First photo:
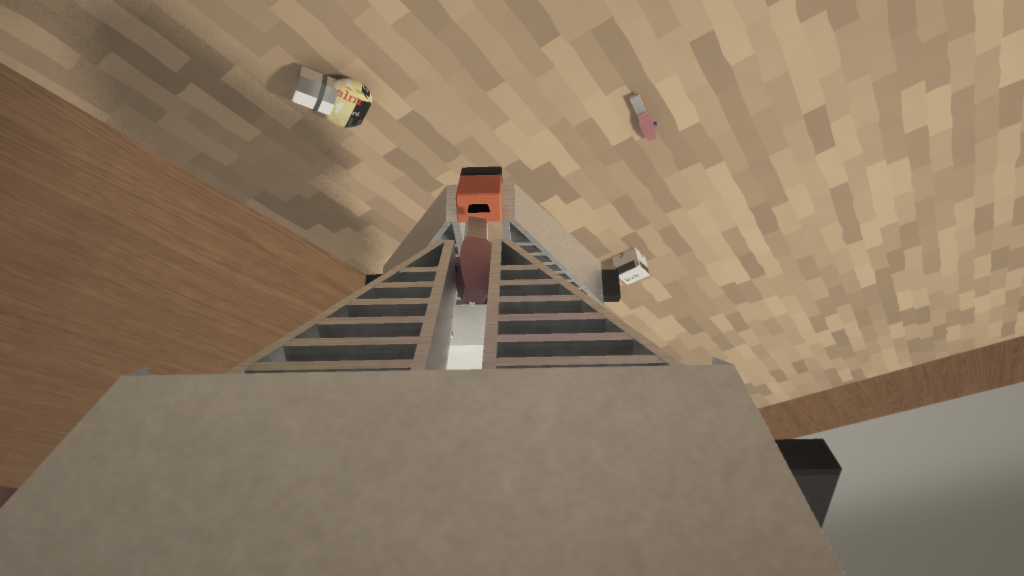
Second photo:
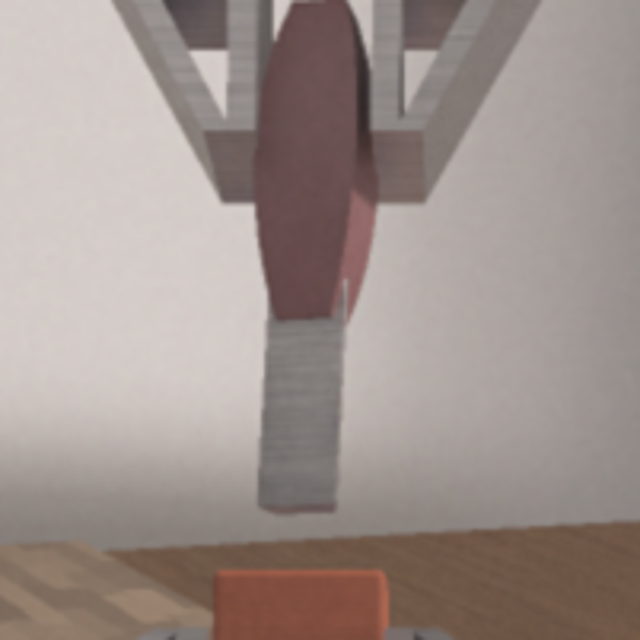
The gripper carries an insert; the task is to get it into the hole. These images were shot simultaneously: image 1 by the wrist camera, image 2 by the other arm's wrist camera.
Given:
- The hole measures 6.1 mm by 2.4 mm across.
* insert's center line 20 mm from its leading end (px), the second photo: (313,244)
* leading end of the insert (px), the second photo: (300,509)
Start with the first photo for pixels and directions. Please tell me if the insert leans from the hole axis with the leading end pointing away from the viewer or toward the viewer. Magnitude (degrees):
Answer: 1° away
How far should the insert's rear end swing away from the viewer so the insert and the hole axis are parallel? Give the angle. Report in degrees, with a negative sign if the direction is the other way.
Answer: 1
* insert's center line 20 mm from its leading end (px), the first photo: (475,255)
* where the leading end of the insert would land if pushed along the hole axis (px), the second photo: (299,578)
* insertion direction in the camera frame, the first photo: [0.00, -0.49, 0.87]
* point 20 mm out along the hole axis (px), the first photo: (474,240)
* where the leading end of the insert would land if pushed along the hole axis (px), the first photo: (478,213)
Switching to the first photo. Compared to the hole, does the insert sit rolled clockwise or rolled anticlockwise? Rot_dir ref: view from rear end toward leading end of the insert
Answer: clockwise
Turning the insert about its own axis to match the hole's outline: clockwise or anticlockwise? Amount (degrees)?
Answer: 13° anticlockwise
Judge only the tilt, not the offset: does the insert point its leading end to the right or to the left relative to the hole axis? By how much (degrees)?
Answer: 2° left
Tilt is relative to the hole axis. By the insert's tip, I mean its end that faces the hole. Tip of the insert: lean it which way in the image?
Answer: Right
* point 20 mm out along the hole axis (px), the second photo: (306,316)
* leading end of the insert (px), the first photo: (477,221)
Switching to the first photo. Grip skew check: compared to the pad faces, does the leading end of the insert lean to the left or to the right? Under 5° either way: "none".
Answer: none
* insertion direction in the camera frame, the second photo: [0.00, 0.99, -0.17]
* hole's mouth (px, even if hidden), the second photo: (303,583)
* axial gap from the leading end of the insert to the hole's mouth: 0.005 m
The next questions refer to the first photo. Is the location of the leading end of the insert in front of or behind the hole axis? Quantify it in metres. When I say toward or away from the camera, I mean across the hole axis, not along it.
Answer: 0.001 m behind
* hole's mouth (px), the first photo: (478,208)
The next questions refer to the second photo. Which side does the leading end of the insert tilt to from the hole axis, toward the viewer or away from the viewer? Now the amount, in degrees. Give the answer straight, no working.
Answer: 0°
